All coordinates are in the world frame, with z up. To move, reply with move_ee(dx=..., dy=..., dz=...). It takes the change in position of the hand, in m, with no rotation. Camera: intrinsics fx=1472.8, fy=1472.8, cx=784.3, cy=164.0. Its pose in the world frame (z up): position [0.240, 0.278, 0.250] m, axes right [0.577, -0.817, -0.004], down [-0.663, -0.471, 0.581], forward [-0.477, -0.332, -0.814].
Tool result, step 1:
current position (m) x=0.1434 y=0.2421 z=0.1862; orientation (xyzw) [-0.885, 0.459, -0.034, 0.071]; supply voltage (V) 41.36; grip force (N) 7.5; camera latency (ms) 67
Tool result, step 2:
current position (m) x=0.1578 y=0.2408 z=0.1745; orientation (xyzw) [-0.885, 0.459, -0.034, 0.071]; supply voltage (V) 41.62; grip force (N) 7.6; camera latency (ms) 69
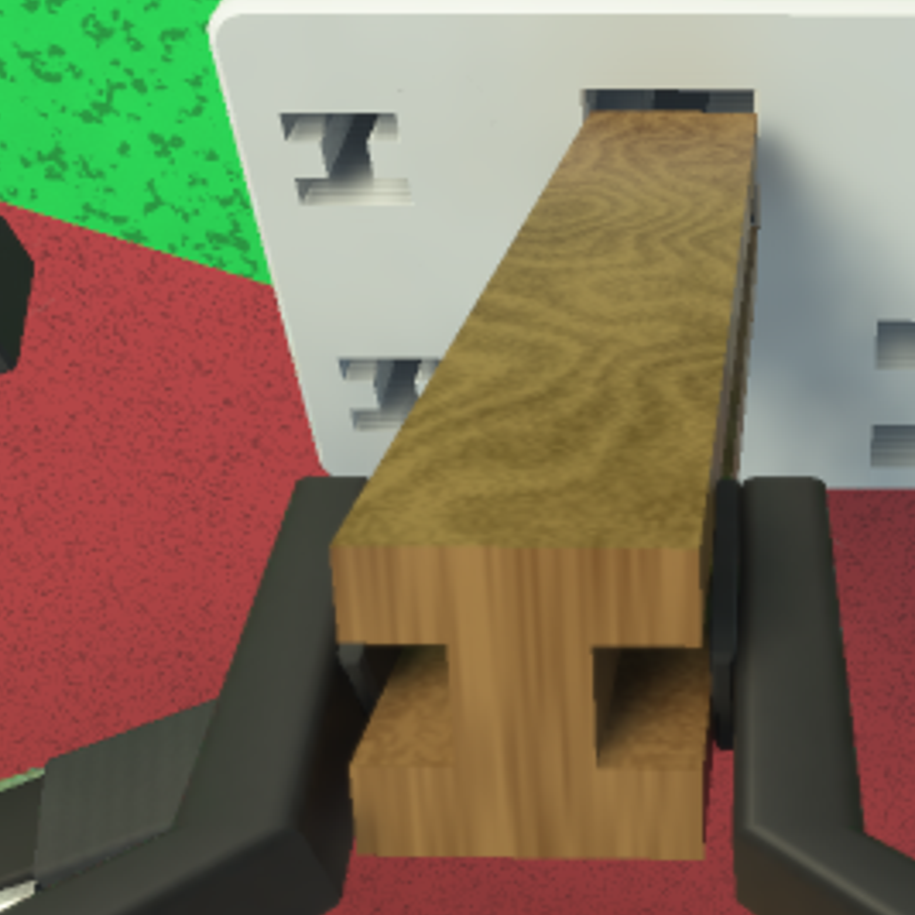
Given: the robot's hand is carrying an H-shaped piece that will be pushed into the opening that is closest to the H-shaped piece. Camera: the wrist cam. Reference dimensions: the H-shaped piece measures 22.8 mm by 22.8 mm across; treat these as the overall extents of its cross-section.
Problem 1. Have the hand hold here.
move_ee(dx=0.0000, dy=0.0000, dz=0.0000)
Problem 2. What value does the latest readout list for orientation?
[-0.885, 0.459, -0.034, 0.071]
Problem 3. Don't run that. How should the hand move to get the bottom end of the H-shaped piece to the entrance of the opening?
move_ee(dx=0.0001, dy=0.0009, dz=-0.0065)
